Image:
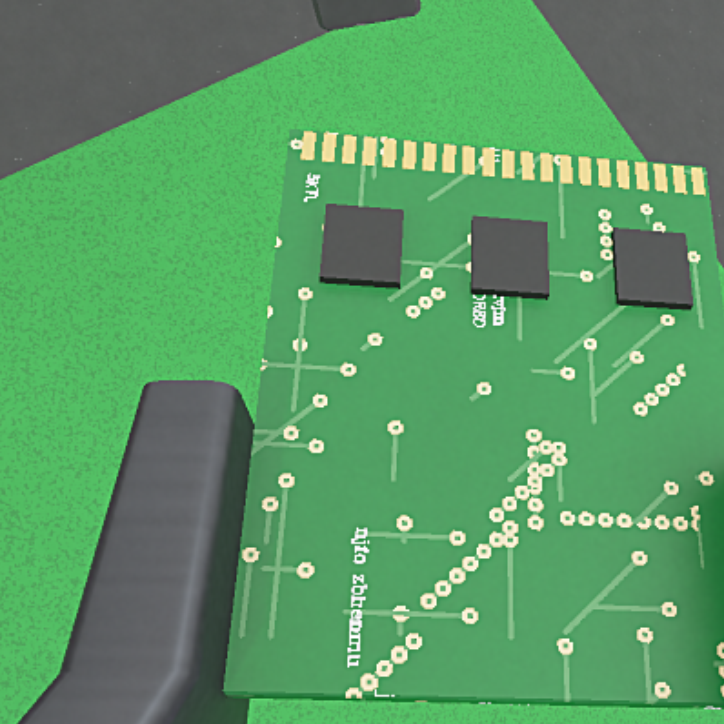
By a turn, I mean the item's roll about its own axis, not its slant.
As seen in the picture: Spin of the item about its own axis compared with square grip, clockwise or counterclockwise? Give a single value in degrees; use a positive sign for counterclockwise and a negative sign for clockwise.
-8
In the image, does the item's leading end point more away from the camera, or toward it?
away
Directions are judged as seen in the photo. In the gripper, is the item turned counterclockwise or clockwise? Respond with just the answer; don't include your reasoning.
clockwise
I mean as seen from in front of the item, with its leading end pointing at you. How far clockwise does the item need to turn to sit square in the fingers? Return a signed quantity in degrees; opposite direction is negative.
8
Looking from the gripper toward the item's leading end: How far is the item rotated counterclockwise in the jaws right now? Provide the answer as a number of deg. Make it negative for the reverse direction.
-8
